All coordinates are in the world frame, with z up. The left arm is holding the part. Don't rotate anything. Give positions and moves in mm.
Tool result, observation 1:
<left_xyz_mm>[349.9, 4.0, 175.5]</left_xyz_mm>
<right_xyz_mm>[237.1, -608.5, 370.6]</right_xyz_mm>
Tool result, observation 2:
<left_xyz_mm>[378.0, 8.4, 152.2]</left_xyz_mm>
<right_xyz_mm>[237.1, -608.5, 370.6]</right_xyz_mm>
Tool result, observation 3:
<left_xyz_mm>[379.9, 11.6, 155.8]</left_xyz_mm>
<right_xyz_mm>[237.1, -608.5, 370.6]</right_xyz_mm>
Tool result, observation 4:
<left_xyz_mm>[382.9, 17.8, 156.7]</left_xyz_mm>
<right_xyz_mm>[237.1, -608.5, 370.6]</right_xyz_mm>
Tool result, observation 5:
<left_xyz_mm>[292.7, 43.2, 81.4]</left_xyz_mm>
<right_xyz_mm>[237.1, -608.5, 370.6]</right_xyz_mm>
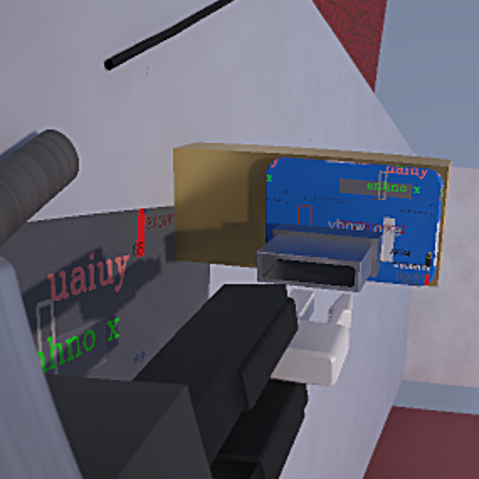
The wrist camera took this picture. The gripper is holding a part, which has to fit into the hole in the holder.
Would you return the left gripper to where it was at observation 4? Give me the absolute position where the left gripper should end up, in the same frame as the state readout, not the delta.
[382.9, 17.8, 156.7]
